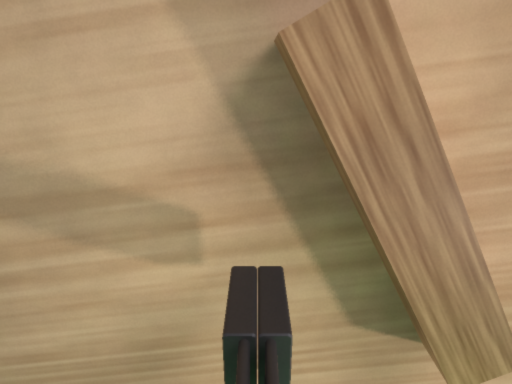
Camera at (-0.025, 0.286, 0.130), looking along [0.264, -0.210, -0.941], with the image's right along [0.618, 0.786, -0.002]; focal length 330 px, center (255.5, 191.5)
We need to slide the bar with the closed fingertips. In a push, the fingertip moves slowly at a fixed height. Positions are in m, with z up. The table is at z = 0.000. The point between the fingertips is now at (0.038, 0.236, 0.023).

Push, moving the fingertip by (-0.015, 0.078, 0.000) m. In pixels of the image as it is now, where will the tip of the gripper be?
(416, 138)

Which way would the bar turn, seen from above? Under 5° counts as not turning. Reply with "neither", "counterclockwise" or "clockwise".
clockwise

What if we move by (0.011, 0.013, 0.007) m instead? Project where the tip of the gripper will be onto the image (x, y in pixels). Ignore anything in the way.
(304, 307)

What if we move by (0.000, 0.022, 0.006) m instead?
(305, 272)
